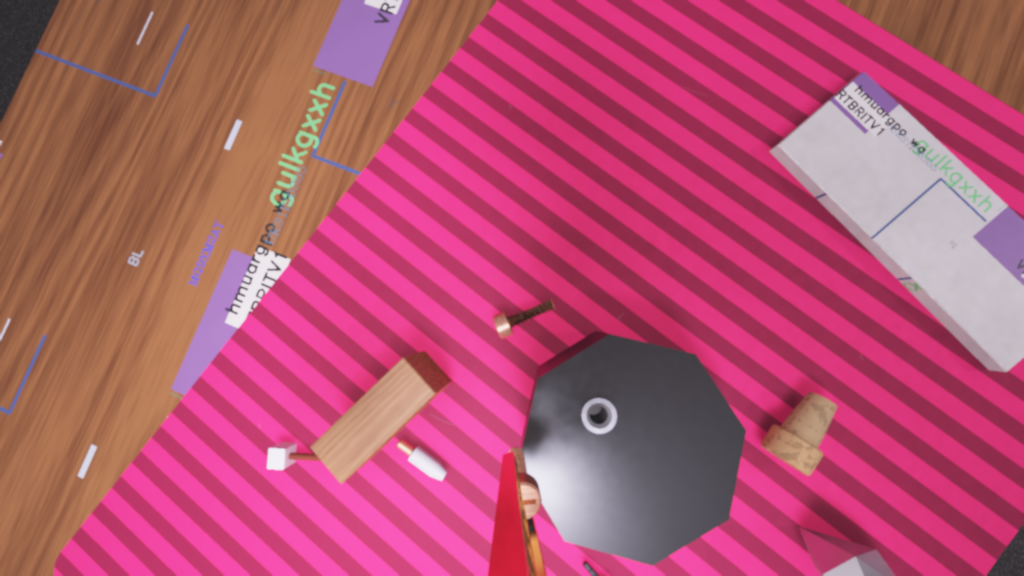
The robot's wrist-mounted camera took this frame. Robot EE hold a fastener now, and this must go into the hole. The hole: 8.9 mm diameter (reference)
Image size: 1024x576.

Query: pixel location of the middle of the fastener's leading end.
x=515, y=454
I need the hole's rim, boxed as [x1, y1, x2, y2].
[589, 406, 608, 425]
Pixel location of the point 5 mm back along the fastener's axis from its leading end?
x=516, y=459
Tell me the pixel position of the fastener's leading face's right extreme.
x=523, y=453
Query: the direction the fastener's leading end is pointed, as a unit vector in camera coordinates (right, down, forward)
[-0.06, -0.06, 1.00]
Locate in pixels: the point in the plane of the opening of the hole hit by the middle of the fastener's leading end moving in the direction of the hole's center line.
x=516, y=452
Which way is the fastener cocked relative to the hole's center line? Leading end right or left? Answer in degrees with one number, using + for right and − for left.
-6
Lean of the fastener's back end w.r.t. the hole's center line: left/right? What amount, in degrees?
6° right
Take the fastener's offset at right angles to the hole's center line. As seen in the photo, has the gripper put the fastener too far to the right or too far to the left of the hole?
It has put it too far to the left.
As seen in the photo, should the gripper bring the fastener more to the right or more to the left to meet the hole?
It should bring it more to the right.
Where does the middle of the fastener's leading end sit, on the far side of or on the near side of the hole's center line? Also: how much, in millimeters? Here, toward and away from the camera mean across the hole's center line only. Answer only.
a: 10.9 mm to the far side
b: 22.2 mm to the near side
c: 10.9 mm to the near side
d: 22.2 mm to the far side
a
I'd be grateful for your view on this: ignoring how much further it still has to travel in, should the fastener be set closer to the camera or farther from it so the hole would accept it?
closer
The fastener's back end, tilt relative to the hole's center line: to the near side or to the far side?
far side
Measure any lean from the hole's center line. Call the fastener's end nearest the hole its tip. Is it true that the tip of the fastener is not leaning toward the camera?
No
